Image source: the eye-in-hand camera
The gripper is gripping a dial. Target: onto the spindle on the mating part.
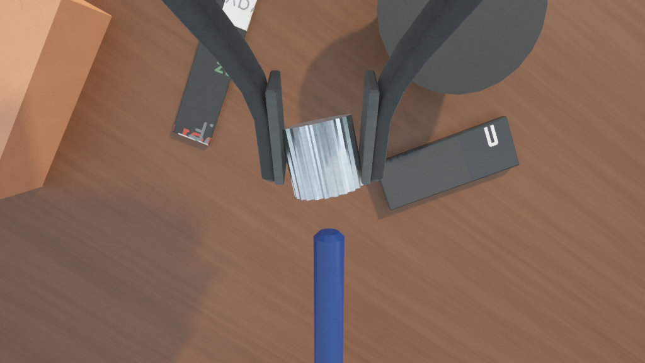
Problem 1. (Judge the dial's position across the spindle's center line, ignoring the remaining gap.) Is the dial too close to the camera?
Yes.
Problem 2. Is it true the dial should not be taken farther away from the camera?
No
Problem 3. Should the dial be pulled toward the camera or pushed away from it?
pushed
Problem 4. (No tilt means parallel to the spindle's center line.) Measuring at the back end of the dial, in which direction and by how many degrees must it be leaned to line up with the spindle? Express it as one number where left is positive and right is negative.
-11.7°
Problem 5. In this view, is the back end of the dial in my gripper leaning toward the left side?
Yes
